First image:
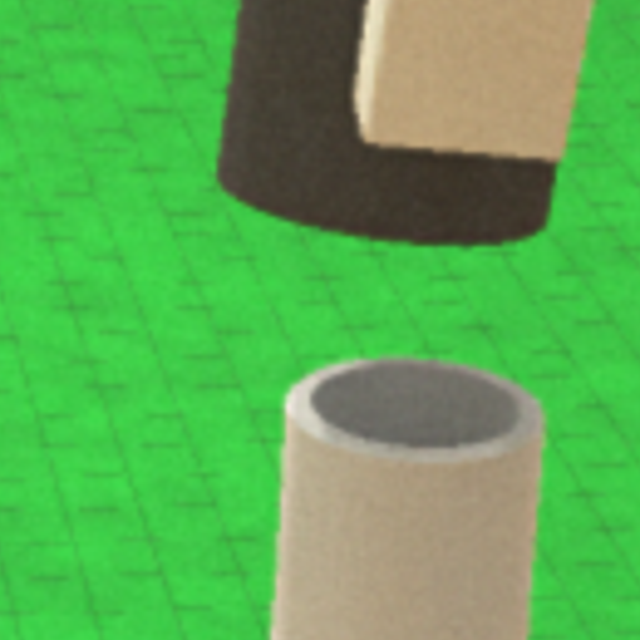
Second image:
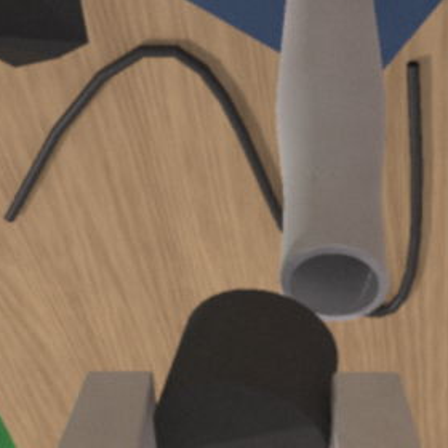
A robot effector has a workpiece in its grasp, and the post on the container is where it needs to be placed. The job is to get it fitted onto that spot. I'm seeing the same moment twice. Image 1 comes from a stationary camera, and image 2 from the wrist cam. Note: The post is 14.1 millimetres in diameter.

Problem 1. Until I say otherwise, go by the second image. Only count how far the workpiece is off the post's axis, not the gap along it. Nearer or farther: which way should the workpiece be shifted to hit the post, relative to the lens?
Nearer
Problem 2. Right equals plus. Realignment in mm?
8.9 mm
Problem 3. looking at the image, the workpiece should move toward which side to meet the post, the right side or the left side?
the right side
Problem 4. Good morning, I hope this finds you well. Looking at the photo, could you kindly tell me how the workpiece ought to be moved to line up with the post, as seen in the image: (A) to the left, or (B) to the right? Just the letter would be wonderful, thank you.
B
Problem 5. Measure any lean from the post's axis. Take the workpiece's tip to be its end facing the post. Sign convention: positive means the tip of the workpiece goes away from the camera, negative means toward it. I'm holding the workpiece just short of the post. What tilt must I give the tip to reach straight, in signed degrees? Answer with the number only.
-5
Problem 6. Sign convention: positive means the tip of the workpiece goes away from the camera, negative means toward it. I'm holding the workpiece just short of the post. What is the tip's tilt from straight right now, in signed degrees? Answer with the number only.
5
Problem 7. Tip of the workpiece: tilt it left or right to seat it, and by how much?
Left by 6°
